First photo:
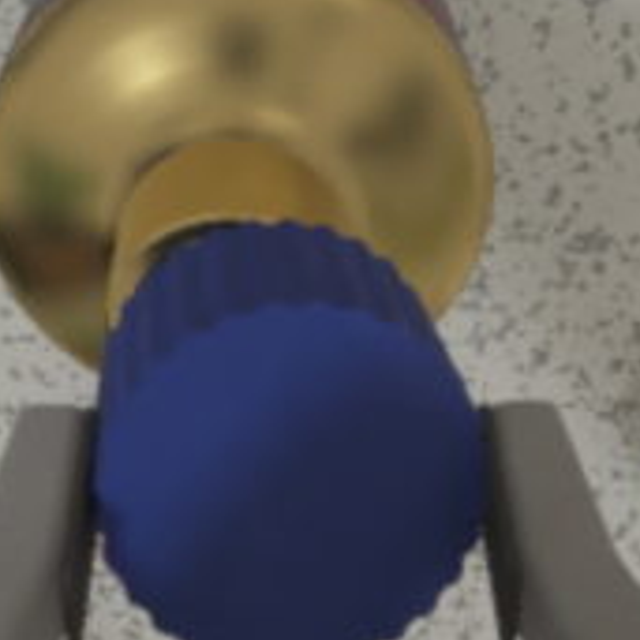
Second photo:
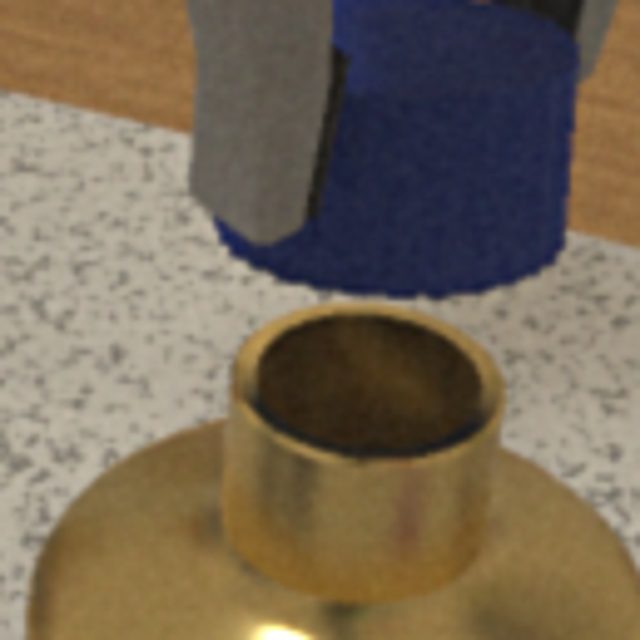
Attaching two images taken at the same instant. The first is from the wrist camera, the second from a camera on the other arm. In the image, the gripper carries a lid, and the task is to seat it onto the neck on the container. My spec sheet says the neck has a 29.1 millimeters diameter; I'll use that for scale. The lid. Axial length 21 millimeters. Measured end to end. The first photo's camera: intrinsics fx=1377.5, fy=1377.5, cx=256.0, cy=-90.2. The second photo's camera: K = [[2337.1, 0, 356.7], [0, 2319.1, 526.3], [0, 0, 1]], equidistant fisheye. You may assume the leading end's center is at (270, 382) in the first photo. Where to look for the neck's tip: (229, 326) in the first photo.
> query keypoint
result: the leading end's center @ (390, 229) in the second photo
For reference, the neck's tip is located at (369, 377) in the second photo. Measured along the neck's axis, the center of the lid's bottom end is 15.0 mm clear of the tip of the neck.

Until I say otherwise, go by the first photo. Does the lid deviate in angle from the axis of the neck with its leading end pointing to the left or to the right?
left

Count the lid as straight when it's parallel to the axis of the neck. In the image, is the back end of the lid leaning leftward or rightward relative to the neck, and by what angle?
Rightward, 6°

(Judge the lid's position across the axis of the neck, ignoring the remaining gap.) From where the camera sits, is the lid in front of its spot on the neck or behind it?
in front

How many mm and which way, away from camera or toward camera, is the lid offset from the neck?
3 mm toward the camera.

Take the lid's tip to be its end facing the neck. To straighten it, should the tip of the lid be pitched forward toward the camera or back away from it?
The tip should be pitched forward toward the camera.

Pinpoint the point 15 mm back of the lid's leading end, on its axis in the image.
(288, 458)

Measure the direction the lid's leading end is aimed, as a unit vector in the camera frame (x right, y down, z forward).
[-0.10, -0.14, 0.99]

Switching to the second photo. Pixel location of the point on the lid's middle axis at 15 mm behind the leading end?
(396, 93)

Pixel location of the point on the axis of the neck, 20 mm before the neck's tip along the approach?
(386, 218)

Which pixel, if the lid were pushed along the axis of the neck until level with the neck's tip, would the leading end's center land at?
(377, 346)

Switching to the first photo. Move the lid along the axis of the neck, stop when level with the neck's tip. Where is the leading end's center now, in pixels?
(270, 302)

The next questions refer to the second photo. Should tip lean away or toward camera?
away

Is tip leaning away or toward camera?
toward
